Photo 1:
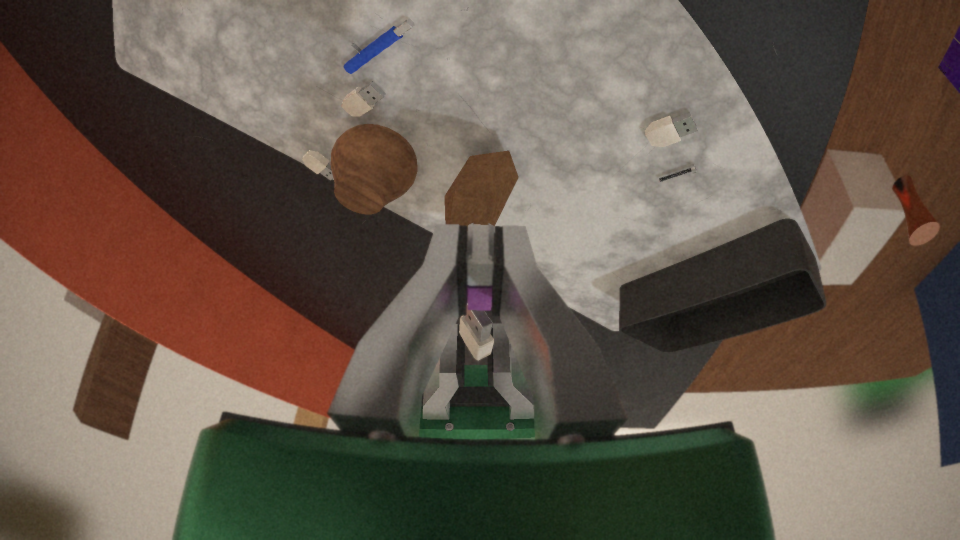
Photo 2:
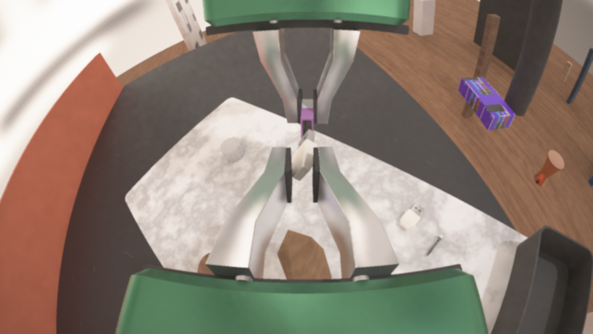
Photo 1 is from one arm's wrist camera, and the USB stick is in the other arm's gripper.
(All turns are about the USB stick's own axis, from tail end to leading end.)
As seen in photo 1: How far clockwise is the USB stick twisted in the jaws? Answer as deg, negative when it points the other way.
-31
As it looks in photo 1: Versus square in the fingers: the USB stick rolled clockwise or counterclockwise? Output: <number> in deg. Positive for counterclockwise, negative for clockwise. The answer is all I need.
31
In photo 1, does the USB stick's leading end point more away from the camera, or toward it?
Toward
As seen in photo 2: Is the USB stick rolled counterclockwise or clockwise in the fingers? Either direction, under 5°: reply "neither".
Clockwise
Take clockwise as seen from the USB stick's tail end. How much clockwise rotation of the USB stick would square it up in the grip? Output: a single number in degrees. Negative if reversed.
-31
